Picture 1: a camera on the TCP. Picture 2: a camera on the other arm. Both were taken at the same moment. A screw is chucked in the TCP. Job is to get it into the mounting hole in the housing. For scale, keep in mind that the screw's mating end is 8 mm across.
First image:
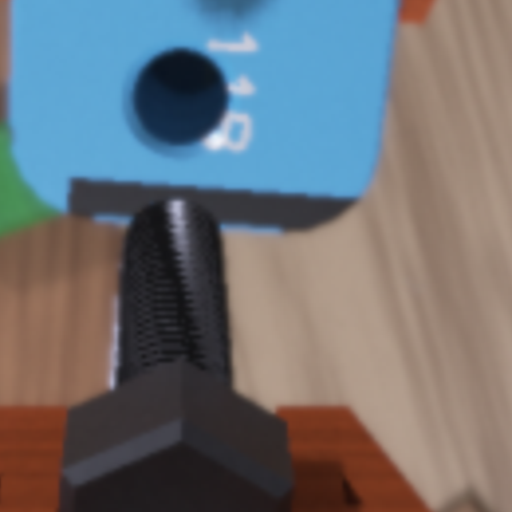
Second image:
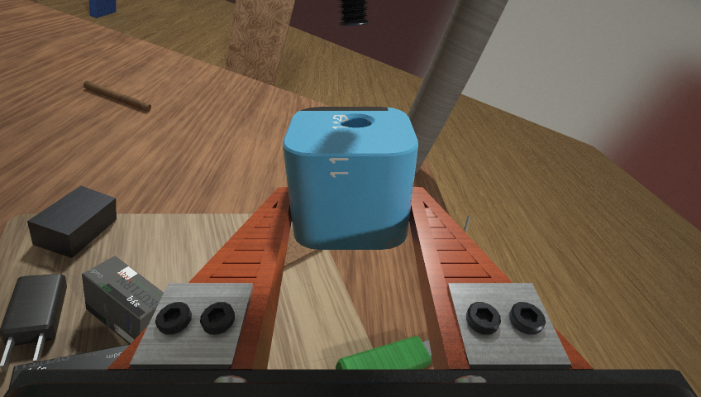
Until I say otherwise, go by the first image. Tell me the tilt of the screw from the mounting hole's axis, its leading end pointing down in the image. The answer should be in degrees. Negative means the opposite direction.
-6
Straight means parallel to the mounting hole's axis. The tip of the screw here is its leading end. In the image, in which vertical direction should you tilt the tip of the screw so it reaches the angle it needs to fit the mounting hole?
Down
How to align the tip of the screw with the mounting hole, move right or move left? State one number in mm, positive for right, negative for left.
0
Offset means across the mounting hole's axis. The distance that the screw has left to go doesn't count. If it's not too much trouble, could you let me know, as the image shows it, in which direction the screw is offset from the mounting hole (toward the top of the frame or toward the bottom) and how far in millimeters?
Toward the bottom of the frame, 7 mm
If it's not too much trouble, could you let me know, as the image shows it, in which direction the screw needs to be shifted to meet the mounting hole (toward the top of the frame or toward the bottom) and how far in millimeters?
Toward the top of the frame, 7 mm
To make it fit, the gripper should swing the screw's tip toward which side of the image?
Right
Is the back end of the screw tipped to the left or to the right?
right
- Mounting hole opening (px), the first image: (180, 99)
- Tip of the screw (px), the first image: (172, 245)
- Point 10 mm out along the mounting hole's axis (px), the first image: (176, 124)
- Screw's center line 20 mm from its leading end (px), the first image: (172, 361)
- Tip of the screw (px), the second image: (354, 25)
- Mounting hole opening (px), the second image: (355, 120)
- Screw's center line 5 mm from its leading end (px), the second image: (353, 2)
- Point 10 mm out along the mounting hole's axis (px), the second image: (356, 82)
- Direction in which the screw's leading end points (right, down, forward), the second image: [0.04, 0.88, 0.48]
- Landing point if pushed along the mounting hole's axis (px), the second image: (353, 111)
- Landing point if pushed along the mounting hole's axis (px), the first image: (181, 174)
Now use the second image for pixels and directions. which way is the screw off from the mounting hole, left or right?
left
